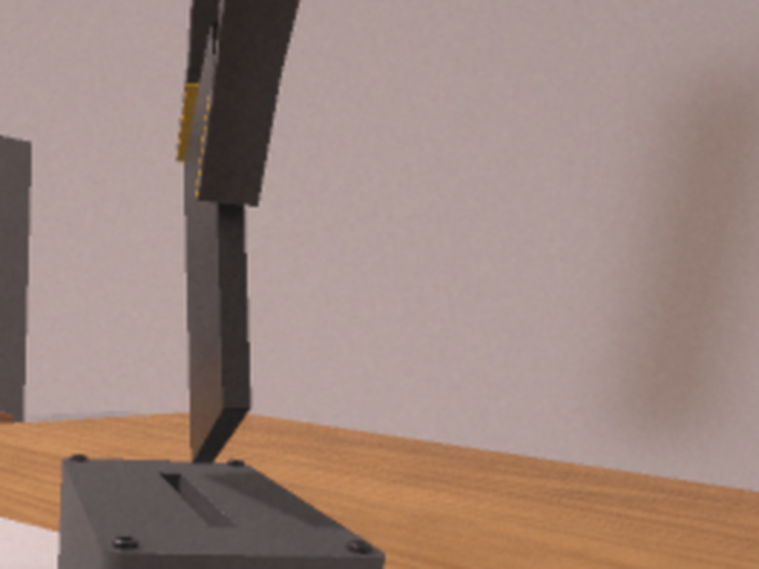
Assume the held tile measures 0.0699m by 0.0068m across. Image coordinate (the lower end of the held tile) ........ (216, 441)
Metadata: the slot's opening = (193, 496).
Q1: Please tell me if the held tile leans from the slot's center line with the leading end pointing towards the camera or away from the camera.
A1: towards

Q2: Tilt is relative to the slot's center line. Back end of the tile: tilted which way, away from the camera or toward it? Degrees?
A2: Away from the camera, 20°

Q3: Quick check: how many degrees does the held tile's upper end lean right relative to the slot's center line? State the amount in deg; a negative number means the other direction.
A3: -6

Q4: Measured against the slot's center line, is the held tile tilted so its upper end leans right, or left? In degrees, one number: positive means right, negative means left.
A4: -6

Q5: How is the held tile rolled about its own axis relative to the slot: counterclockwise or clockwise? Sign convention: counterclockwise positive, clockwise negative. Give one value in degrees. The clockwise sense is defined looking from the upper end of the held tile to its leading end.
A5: -7

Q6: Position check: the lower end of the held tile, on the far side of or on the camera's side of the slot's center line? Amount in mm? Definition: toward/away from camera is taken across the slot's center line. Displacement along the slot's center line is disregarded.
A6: Hard to tell from this view: somewhere between 9 mm to the camera's side and 8 mm to the far side. A closer look or another angle would help.

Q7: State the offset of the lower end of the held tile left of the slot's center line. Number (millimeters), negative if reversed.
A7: -5

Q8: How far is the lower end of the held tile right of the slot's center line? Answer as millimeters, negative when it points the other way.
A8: +5

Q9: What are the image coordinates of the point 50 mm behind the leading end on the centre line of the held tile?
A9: (212, 266)

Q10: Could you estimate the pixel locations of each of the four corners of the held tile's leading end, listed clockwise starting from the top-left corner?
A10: (222, 409), (251, 409), (212, 464), (190, 464)

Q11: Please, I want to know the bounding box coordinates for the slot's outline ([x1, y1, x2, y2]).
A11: [158, 472, 239, 527]

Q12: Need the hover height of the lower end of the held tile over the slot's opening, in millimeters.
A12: 16 mm

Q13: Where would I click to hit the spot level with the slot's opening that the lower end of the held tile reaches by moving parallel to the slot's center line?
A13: (212, 497)

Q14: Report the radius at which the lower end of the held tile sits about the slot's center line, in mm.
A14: 5 mm
